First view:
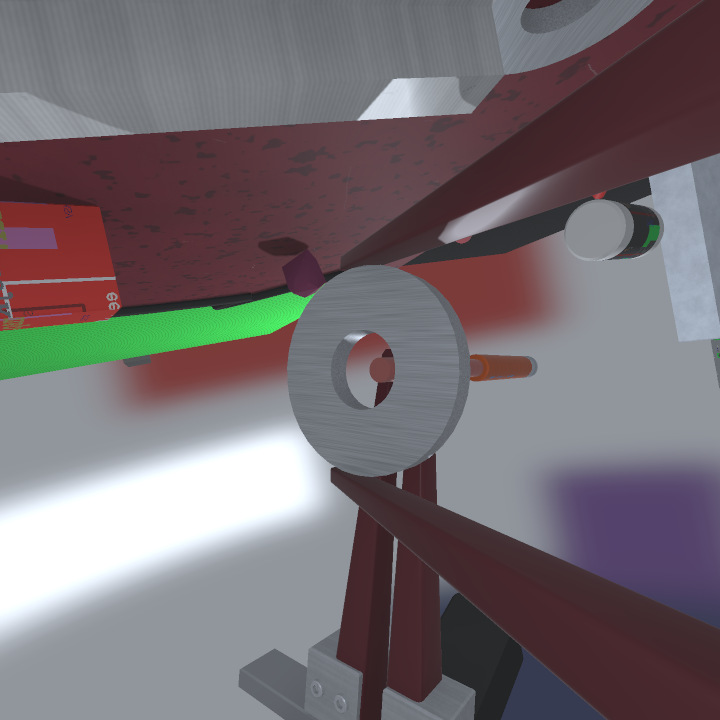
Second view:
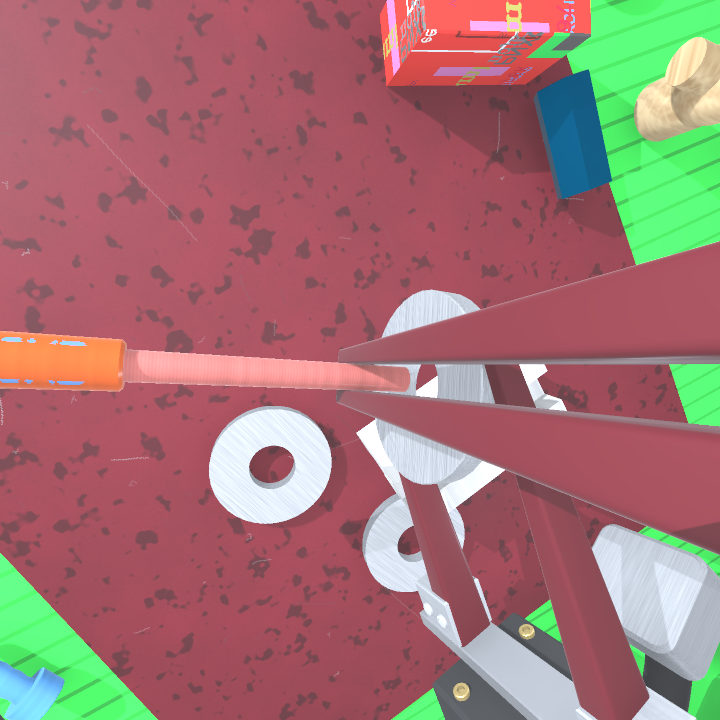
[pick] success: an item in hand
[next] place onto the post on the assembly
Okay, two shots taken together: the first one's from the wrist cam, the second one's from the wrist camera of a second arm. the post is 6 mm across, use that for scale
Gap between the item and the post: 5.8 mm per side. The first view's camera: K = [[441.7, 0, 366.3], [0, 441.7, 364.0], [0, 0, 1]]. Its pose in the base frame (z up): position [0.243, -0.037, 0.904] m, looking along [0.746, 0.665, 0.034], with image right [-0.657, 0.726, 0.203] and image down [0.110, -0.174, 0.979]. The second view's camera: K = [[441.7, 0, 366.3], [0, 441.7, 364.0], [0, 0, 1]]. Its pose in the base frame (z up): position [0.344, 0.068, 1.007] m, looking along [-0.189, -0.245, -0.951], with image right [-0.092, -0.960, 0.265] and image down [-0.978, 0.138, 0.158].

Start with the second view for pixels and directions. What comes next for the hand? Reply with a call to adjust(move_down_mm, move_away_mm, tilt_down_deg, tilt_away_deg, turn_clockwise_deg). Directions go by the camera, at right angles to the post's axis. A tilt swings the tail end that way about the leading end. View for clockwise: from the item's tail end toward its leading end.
adjust(-1.4, 0.0, 0, -2, 0)
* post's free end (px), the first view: (379, 369)
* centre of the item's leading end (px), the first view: (375, 370)
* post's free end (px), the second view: (403, 379)
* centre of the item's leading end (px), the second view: (416, 385)
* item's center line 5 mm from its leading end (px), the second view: (433, 386)
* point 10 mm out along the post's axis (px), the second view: (439, 381)
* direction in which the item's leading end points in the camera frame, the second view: [-0.89, -0.06, -0.45]
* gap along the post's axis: 4 mm
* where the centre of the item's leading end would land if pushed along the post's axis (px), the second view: (403, 385)
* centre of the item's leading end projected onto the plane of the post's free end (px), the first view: (384, 370)
